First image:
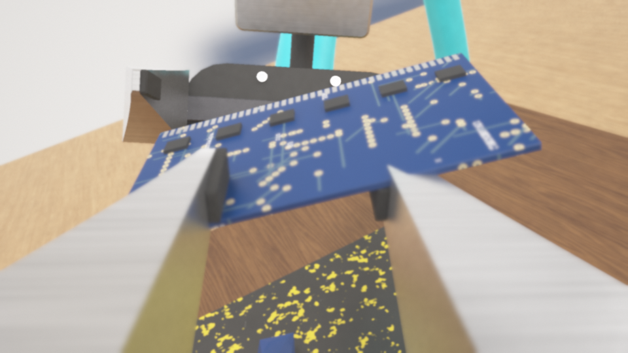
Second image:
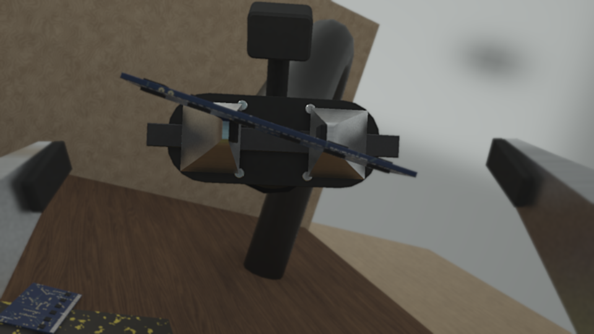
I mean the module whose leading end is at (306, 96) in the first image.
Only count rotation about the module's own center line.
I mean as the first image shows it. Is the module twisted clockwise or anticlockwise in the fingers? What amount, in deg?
16° anticlockwise
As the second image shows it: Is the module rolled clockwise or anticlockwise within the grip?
Clockwise
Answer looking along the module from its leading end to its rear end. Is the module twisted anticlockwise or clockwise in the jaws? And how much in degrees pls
16° clockwise
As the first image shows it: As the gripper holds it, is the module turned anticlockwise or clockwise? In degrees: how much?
16° anticlockwise
